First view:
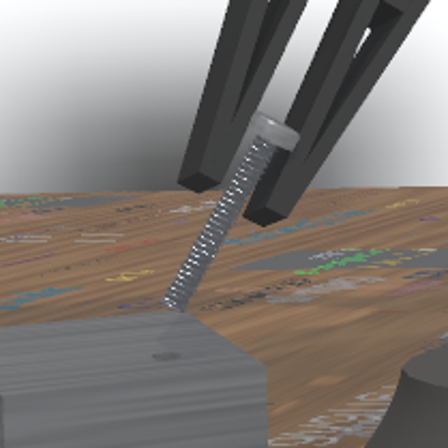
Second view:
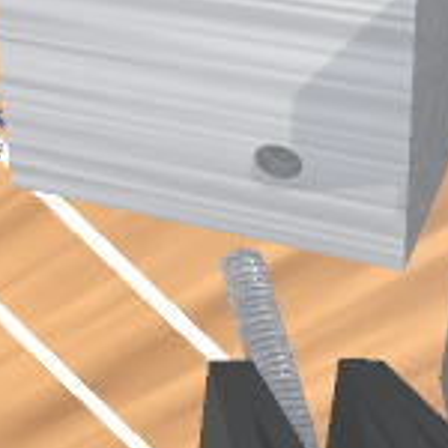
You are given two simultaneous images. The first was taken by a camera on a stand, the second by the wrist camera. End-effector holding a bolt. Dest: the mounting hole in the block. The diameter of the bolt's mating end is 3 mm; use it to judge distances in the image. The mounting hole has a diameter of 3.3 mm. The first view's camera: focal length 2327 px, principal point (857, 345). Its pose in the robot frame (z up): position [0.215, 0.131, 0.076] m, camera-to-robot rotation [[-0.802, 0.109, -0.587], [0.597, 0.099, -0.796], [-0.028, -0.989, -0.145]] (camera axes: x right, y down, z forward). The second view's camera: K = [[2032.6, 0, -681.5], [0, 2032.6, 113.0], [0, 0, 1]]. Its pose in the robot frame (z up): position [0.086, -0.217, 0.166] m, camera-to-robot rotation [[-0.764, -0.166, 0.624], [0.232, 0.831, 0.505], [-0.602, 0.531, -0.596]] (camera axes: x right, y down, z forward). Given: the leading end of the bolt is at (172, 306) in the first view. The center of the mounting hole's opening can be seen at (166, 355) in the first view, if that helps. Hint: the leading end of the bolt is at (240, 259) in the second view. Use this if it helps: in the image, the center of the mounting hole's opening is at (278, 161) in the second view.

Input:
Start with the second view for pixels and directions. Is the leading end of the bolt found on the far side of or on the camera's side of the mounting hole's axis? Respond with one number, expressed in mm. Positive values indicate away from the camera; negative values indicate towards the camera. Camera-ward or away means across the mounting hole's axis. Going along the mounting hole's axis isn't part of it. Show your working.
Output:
The second view: tip at (240, 259), mounting hole at (278, 161)
The first view: tip at (172, 306), mounting hole at (166, 355)
Let g be the gap along the axis, d the offset away from the second view's camera, and s the offset to the right in the second view
s ≈ 0.6 mm
In the second view it looks 7.4 mm out along the axis: 0.72 g + 0.69 d = 7.4
In the first view it looks 5.4 mm out along the axis: 0.96 g - 0.27 d + 0.01 s = 5.4
Solving: g = 6.7 mm, d = 3.8 mm
=> 3.8
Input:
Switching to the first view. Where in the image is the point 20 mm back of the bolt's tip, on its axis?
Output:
(262, 150)
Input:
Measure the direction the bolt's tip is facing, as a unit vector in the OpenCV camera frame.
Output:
[-0.50, 0.86, 0.03]
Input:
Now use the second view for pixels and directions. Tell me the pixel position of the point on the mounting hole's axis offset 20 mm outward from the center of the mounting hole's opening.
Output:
(181, 358)
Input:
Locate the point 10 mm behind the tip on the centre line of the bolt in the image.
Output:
(273, 374)
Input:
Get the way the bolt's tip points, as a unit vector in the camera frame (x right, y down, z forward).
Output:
[0.08, -0.73, 0.68]
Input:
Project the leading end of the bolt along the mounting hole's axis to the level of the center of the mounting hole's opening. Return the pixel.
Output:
(271, 197)
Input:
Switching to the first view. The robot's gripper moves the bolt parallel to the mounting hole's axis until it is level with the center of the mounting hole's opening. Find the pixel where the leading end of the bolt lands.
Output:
(173, 364)
